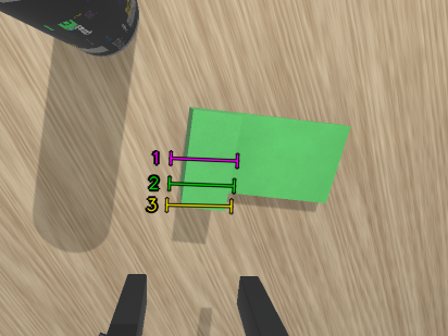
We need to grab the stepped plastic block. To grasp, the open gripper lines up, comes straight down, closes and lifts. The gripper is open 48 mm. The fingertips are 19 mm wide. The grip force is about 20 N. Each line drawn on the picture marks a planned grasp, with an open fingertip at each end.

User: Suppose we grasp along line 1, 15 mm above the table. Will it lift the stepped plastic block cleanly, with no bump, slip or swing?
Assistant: Yes
